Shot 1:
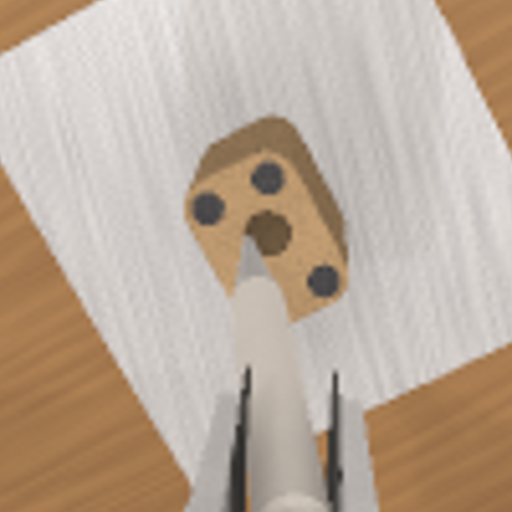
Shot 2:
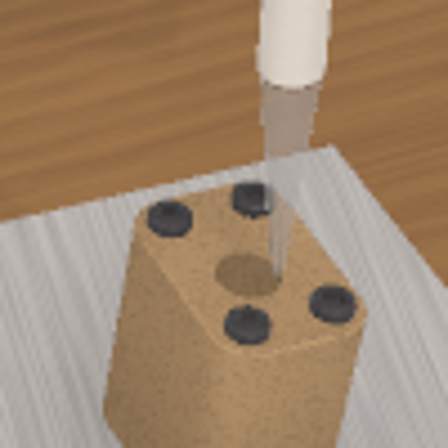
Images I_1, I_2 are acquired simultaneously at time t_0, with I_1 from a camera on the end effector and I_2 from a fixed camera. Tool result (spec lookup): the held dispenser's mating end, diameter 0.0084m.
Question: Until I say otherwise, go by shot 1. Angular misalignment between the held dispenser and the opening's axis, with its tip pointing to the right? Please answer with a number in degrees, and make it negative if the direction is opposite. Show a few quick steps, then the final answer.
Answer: Tip at (247, 238)
50 mm back along its center line: (261, 328)
If it were straight, that would be at (230, 327)
The difference has a component of 31.2 px to the right
At about 6.15 px/mm, that's 31.2 / 6.15 = 5.1 mm
Its back end leans asin(5.1 / 50) = 6° that way, so its tip points to the left
Final answer: -6
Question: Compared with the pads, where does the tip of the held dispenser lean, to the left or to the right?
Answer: Left
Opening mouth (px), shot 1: (267, 234)
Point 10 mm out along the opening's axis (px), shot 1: (265, 248)
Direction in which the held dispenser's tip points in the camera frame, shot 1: [-0.05, -0.23, 0.97]
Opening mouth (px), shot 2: (248, 275)
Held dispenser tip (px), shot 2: (276, 271)
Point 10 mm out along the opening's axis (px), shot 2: (258, 223)
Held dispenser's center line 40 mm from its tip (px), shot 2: (292, 50)
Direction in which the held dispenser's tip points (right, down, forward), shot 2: [0.05, 0.73, 0.69]
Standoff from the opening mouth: 0.5 mm
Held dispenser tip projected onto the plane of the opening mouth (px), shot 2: (276, 274)
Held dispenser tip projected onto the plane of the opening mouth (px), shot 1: (247, 238)
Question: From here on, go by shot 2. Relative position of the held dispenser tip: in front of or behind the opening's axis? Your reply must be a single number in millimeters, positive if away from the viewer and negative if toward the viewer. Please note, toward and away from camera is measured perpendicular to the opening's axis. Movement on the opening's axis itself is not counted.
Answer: 1.5
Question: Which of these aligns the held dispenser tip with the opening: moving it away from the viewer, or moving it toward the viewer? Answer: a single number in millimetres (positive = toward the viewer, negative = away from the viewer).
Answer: 1.5
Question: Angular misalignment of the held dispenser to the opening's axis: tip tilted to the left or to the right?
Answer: Right
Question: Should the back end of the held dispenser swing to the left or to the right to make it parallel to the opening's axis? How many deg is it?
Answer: Right, 6°
